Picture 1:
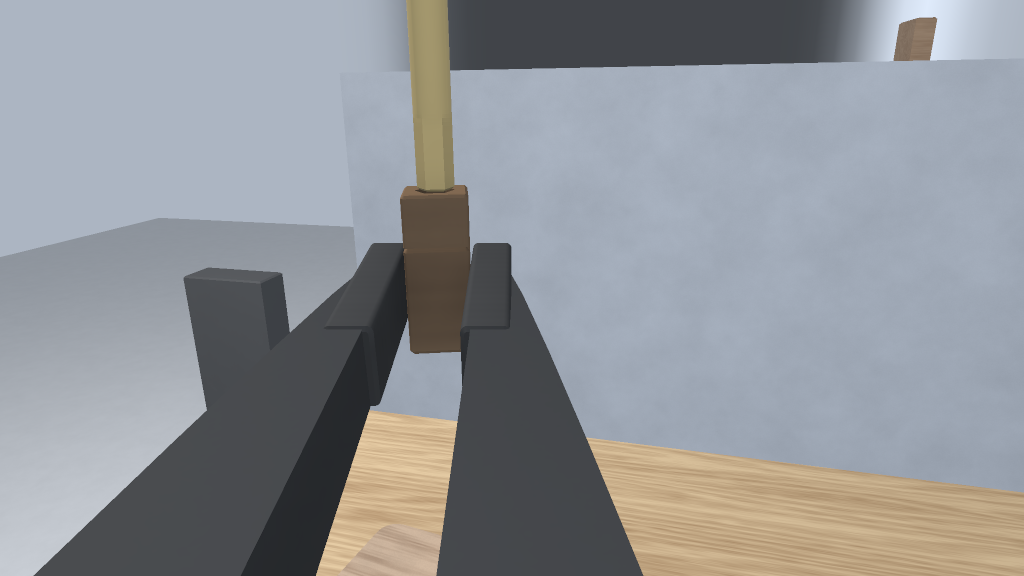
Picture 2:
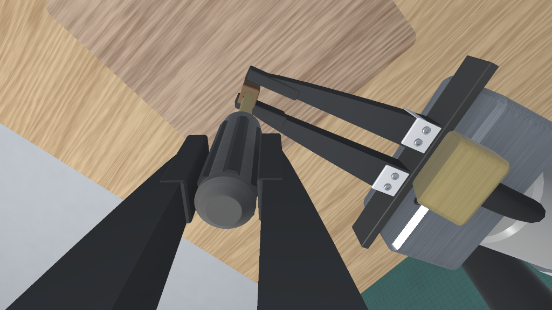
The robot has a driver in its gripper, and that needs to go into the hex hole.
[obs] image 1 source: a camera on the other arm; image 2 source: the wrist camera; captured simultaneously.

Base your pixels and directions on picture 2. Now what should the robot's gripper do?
It's lined up and straight, so guide it straight in.

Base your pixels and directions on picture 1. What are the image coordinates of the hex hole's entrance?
[434, 190]

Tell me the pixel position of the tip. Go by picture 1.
[435, 189]

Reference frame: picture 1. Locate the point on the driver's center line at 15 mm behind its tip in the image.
[430, 79]

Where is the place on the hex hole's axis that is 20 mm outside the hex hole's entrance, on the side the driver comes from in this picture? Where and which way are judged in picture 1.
[427, 40]

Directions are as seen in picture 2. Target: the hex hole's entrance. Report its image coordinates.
[248, 96]

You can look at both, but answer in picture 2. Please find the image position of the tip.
[248, 96]

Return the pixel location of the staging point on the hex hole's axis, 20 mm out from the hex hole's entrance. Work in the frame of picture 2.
[246, 108]

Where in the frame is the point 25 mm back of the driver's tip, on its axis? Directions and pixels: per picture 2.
[245, 111]

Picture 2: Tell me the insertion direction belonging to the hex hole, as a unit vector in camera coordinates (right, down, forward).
[-0.02, -0.41, 0.91]

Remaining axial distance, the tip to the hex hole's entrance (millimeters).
0.2 mm

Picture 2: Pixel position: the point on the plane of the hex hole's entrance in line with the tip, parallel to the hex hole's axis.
[248, 96]

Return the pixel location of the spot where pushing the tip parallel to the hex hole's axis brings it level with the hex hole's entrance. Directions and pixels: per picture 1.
[436, 190]
